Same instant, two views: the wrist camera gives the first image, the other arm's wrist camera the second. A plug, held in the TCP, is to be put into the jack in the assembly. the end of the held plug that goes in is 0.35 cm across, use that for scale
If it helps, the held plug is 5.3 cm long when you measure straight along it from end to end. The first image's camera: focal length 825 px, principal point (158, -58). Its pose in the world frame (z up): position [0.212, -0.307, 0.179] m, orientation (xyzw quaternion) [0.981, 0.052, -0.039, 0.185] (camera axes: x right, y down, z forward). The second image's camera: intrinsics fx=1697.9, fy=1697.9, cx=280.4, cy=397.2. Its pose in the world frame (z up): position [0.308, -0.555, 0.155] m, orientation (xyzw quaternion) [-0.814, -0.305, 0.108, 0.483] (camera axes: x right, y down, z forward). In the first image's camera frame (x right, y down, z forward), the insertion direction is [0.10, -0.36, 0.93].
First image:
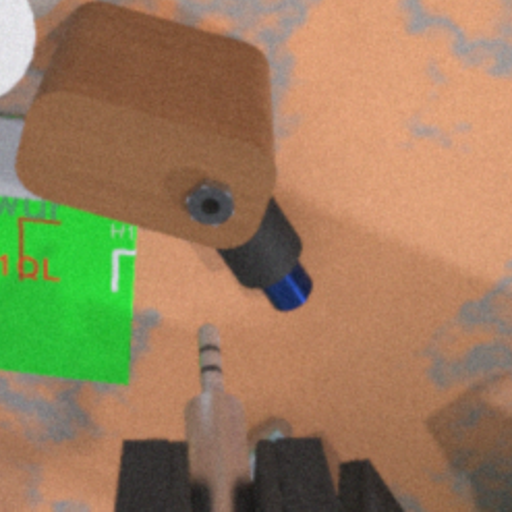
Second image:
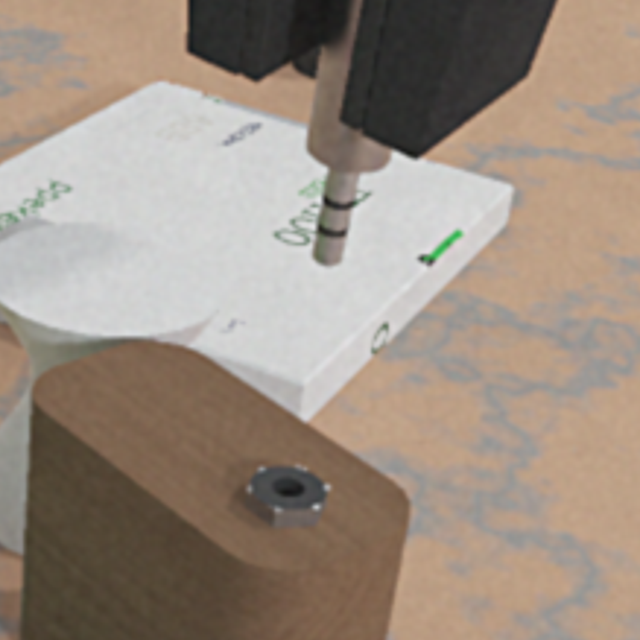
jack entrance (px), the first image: (210, 206)
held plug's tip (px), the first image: (207, 328)
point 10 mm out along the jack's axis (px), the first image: (208, 241)
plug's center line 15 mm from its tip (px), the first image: (214, 417)
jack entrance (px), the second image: (288, 487)
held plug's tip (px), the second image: (326, 260)
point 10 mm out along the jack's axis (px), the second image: (298, 415)
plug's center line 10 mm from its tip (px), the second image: (341, 182)
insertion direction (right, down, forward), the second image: [-0.12, 0.85, 0.51]
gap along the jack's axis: 30.3 mm
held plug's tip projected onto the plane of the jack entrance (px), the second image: (292, 491)
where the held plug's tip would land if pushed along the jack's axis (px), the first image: (213, 207)
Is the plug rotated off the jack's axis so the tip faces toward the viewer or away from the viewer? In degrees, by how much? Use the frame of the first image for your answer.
toward, 6°
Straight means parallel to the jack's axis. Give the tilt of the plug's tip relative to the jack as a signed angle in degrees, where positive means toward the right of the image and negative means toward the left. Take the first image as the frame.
-6°
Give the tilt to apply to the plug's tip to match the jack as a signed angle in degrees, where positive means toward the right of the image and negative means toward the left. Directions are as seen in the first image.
+6°
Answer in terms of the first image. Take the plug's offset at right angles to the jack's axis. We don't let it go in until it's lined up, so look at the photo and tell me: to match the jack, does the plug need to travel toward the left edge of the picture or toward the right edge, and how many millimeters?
Toward the left edge, 0.7 mm
